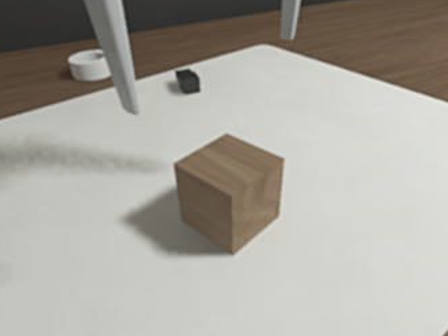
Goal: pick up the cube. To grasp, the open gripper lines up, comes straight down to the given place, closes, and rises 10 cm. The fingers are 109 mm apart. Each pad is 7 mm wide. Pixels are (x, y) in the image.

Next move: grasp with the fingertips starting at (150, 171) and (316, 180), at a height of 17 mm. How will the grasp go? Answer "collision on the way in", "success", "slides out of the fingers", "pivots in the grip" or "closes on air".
slides out of the fingers
